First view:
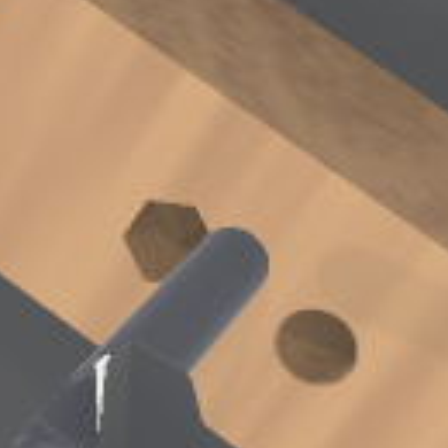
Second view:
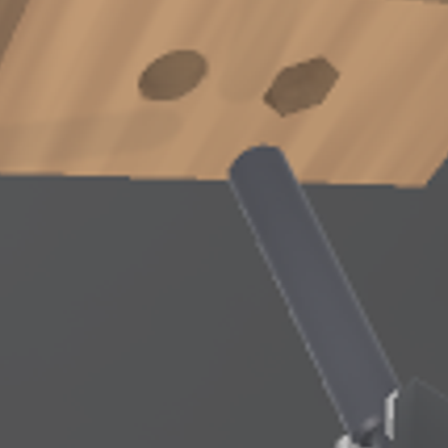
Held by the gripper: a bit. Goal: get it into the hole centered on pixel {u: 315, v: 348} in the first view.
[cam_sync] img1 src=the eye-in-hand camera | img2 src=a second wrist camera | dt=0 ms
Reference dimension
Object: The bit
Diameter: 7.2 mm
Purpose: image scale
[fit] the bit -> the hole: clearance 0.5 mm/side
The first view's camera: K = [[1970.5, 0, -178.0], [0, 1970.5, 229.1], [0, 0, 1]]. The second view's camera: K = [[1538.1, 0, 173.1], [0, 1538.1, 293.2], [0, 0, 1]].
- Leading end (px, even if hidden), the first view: (235, 259)
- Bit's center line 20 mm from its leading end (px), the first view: (170, 332)
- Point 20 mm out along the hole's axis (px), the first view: (260, 426)
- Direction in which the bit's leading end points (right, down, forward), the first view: [0.46, -0.31, 0.83]
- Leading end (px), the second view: (253, 162)
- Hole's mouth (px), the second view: (173, 77)
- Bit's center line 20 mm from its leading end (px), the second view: (318, 295)
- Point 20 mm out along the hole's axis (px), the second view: (235, 211)
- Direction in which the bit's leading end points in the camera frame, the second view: [-0.33, -0.79, 0.52]
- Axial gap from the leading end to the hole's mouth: 6.8 mm
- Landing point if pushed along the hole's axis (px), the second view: (233, 119)
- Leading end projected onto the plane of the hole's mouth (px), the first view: (254, 237)
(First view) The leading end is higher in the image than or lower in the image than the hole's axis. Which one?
Higher
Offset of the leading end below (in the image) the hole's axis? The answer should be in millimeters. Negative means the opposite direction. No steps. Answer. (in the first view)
-10.7
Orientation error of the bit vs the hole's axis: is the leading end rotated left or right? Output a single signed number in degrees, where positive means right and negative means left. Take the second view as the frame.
0
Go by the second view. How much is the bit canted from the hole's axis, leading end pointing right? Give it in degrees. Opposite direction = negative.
0
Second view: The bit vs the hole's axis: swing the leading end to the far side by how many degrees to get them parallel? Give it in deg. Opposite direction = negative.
0
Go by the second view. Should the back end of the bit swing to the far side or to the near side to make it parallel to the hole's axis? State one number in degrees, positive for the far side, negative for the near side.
0
